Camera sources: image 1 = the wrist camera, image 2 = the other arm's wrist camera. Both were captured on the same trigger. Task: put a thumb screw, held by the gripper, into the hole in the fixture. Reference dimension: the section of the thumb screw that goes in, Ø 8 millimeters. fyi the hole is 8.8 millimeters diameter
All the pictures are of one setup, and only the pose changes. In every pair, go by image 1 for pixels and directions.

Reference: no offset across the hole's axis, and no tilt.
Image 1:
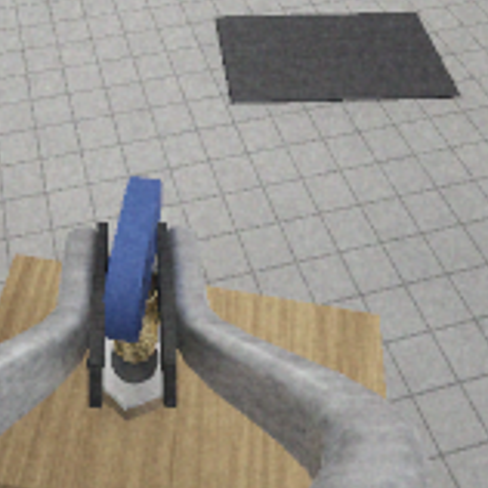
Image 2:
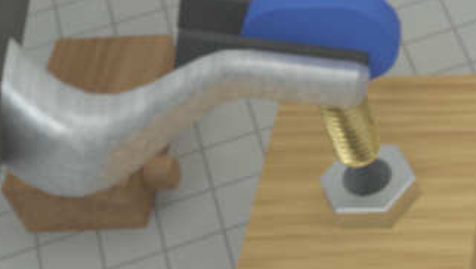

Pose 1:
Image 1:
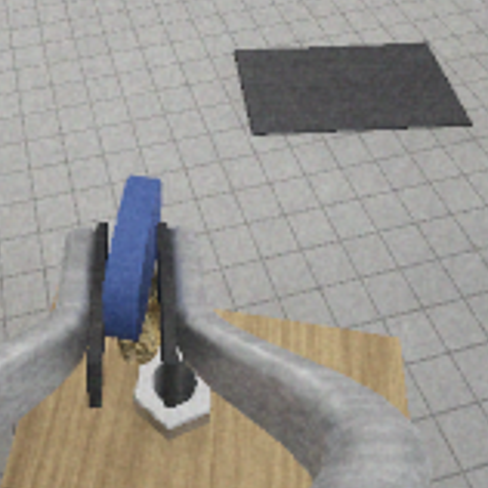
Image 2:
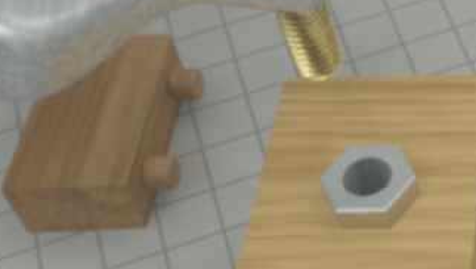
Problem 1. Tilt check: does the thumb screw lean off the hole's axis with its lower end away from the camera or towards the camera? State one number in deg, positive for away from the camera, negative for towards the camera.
0

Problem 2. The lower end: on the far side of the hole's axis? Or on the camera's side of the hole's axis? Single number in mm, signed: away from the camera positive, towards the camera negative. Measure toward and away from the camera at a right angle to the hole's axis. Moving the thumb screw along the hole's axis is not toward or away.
-3.3

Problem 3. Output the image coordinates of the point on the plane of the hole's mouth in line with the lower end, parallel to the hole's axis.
(140, 399)

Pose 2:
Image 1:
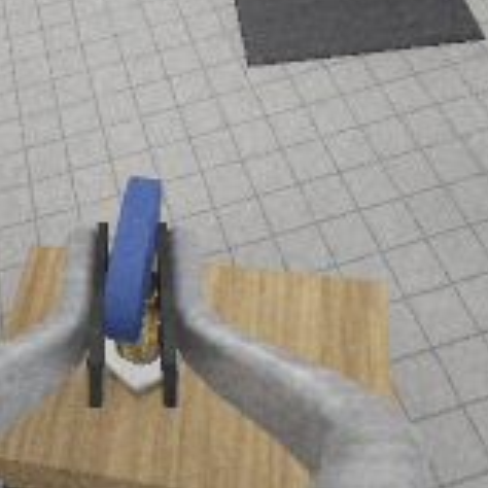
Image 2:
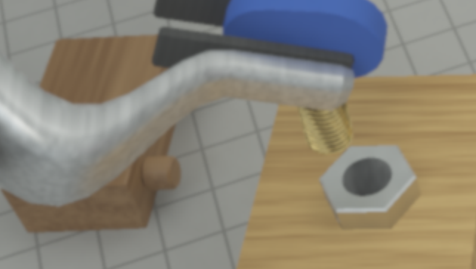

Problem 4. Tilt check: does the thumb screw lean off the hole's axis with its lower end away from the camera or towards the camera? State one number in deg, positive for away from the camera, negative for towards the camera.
-2

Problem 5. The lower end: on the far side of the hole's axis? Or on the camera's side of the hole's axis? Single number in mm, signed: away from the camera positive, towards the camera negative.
-3.8

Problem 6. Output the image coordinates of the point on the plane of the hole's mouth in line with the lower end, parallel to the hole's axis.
(142, 363)

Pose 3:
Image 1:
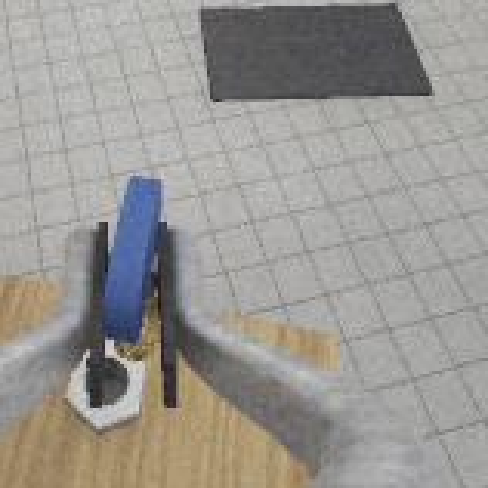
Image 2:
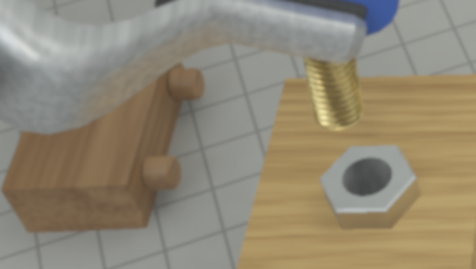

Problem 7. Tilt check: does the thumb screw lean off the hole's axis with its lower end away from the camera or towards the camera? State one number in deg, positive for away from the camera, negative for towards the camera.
-6

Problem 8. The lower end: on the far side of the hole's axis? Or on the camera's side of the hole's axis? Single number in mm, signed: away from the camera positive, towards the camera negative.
-0.4

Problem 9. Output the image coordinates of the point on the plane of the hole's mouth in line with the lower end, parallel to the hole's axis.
(134, 381)

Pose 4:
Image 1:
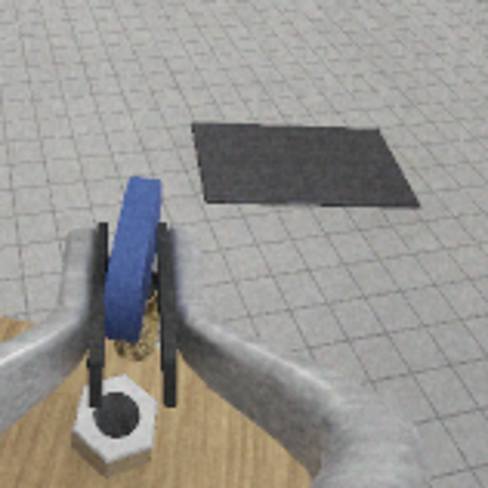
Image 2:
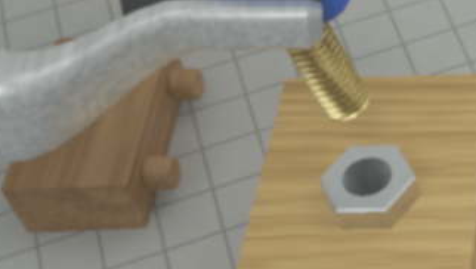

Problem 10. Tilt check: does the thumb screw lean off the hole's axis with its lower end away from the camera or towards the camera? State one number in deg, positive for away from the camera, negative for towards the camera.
12

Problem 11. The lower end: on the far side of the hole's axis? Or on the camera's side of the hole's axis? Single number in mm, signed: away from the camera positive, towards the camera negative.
1.1

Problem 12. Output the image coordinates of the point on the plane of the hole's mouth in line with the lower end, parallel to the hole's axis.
(126, 409)

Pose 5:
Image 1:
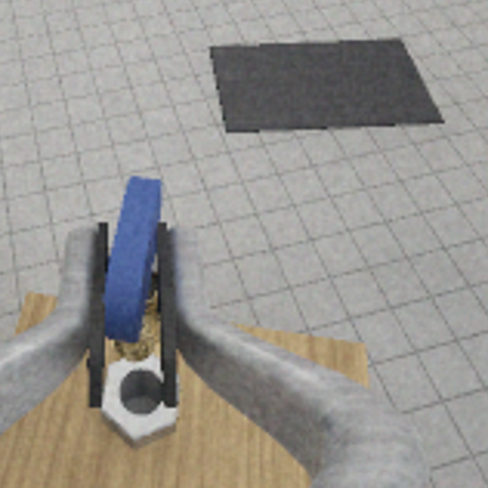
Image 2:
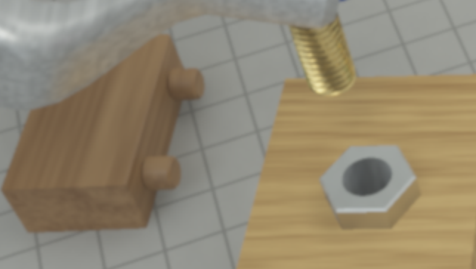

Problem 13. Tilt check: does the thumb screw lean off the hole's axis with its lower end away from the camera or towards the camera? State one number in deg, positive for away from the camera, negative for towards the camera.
0

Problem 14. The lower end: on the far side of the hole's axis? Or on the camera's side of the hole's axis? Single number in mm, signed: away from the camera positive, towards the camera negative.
-0.8

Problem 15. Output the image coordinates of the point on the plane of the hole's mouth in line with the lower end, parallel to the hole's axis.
(135, 395)
